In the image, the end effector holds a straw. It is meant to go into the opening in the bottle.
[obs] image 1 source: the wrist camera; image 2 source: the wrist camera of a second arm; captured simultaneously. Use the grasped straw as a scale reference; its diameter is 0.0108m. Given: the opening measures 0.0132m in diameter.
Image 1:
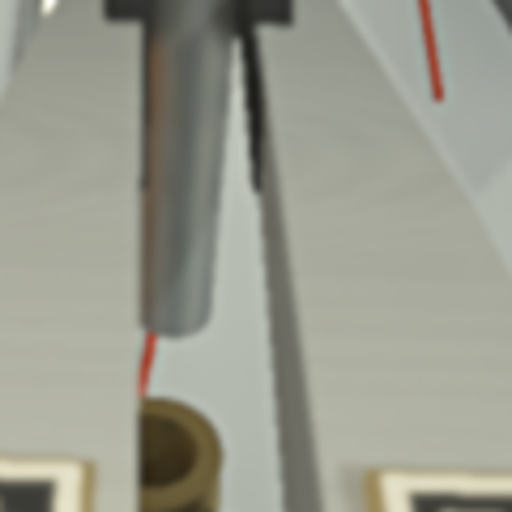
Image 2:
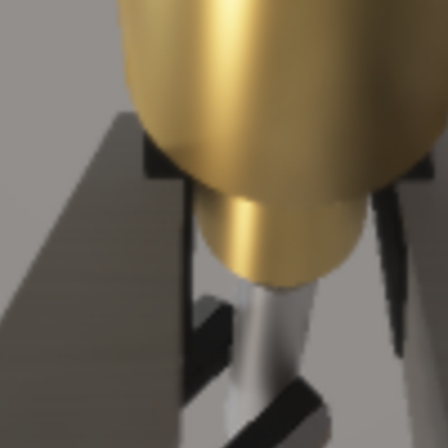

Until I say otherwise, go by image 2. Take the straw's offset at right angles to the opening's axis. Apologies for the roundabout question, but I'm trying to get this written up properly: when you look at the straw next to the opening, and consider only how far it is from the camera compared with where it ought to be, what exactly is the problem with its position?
It's too far from the camera
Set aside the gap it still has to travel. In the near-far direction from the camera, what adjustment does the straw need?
Move it nearer the camera.
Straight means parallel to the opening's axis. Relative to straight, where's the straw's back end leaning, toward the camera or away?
It's leaning away from the camera.
